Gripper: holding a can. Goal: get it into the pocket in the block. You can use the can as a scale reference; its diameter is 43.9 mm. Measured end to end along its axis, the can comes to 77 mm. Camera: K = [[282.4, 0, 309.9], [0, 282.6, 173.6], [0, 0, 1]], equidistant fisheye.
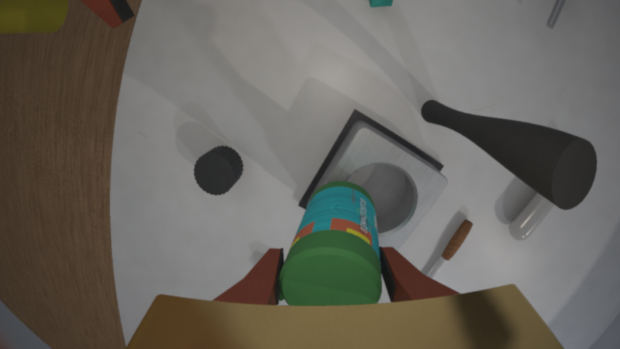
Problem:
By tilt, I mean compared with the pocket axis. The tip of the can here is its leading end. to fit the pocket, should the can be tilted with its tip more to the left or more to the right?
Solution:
left

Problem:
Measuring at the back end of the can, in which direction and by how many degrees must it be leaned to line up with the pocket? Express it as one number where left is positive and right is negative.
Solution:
-5°

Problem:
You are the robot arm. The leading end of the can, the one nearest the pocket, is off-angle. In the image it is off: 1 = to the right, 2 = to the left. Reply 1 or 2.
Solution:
1

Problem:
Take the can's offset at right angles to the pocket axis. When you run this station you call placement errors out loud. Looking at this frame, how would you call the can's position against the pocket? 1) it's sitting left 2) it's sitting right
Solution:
1

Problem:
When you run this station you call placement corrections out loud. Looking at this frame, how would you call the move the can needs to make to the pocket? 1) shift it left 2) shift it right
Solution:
2
